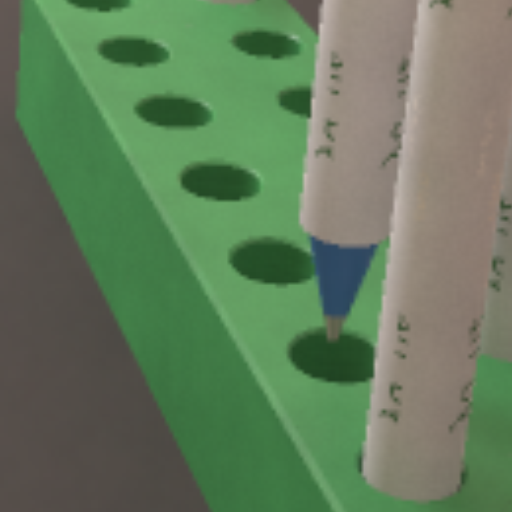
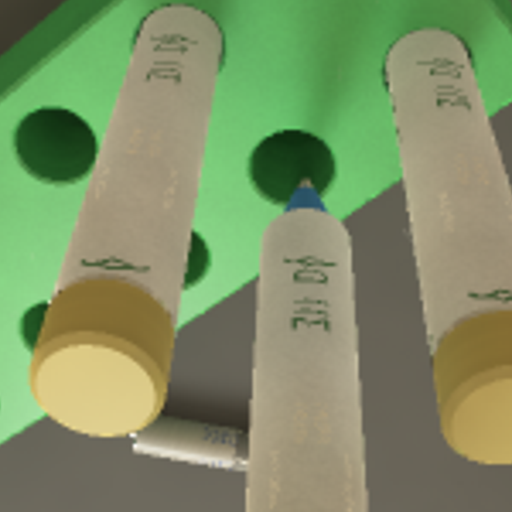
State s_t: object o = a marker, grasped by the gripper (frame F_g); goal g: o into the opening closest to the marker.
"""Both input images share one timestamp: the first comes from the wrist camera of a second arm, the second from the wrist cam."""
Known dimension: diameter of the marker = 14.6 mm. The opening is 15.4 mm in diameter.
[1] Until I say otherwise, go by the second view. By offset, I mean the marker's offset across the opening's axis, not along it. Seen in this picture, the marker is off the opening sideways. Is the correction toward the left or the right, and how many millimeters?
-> Toward the left, 2.4 mm
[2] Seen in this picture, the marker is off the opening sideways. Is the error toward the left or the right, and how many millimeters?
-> Toward the right, 2.4 mm
